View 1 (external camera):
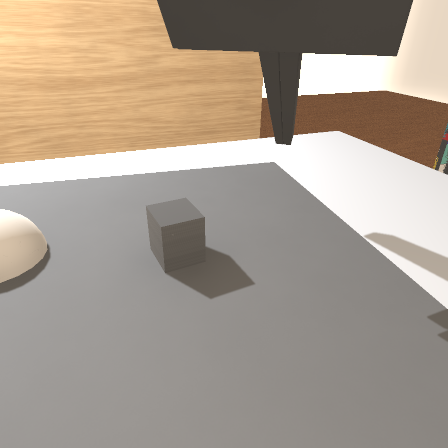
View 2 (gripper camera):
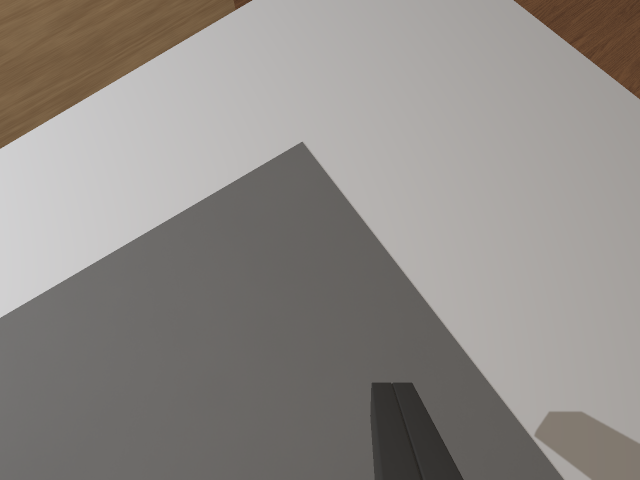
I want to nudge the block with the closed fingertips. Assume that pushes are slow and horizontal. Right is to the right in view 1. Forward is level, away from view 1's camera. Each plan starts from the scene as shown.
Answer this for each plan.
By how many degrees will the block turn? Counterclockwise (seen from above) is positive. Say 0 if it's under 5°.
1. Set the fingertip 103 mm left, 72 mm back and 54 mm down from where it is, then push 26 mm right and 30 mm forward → -44
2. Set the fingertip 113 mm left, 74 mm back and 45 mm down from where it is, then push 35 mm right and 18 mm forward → -31
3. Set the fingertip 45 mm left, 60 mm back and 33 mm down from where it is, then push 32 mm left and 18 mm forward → 24
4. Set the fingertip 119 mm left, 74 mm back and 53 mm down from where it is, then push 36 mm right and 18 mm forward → -29
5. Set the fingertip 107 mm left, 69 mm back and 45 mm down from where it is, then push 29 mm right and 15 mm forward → -40
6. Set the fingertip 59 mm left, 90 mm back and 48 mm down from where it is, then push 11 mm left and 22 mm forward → 0
